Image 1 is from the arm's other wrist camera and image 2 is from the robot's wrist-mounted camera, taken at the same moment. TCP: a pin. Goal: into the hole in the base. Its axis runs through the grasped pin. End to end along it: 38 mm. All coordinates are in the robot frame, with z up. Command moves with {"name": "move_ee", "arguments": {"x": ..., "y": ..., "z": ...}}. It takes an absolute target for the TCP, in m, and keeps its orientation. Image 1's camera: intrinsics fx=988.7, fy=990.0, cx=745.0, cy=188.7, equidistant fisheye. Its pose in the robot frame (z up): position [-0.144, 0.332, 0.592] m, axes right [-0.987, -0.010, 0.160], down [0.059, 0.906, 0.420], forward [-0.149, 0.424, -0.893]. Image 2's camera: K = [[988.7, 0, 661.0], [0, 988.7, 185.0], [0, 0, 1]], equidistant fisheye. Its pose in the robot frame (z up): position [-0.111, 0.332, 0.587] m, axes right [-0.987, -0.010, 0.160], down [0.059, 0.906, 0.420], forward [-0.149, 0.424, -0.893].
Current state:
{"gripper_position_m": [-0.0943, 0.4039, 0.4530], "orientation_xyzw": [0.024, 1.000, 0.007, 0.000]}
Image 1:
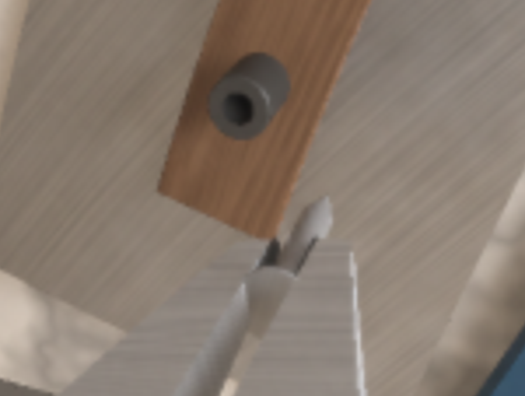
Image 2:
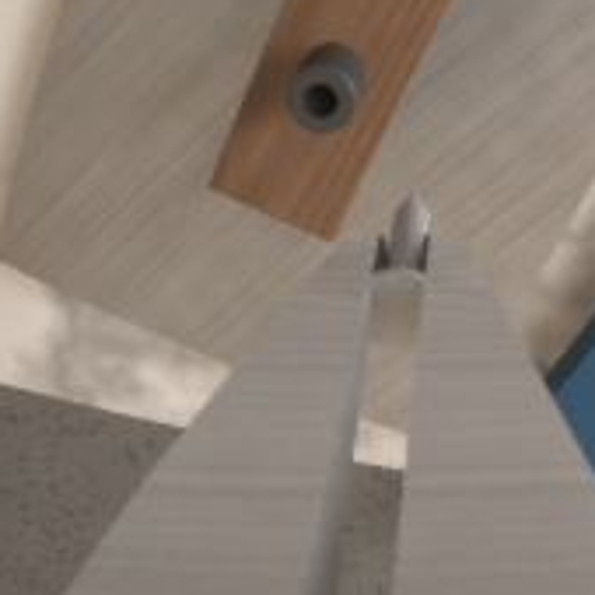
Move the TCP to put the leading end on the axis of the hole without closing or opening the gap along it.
{"name": "move_ee", "arguments": {"x": -0.0795, "y": 0.3866, "z": 0.4530}}
